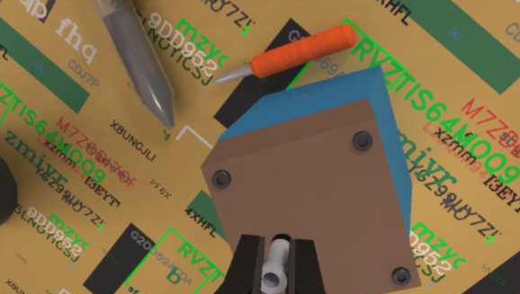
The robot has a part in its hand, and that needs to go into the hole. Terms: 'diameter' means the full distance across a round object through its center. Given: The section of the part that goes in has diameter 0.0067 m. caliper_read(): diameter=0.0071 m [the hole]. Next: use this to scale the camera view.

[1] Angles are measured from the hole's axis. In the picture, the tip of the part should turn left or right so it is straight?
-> left
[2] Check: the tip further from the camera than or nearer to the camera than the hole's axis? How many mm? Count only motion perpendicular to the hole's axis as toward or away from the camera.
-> nearer, 2.8 mm
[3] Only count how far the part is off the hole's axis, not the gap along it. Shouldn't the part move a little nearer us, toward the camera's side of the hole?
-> No
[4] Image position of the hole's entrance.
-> x=282, y=244
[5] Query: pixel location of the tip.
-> x=281, y=248
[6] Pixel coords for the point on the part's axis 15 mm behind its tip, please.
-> x=273, y=273
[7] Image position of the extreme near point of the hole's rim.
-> x=283, y=234
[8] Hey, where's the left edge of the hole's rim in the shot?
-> x=271, y=242
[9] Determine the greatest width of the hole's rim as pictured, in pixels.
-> 22 px
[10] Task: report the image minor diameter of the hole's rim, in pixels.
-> 19 px
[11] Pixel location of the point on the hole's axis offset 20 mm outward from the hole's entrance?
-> x=277, y=276
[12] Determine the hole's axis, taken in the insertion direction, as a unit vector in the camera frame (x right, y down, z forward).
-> [0.12, -0.29, 0.95]
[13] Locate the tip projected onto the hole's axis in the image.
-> x=280, y=256
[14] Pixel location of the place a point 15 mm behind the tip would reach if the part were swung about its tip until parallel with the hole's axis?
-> x=277, y=274
